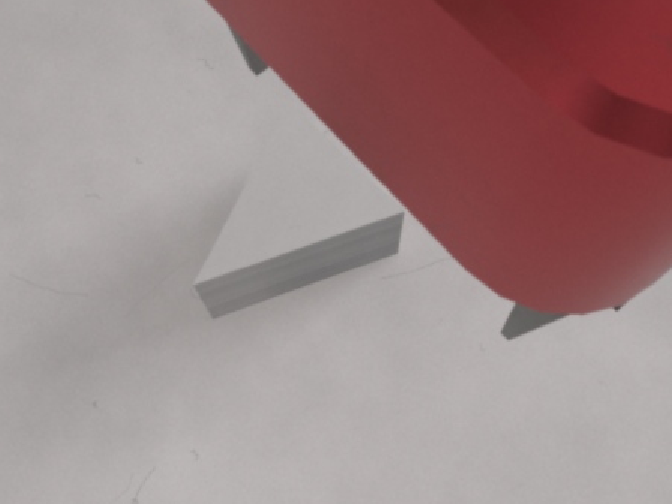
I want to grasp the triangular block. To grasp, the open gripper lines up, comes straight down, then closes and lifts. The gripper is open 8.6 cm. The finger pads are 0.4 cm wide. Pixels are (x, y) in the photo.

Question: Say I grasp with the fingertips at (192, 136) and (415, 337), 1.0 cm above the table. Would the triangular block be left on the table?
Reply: No.
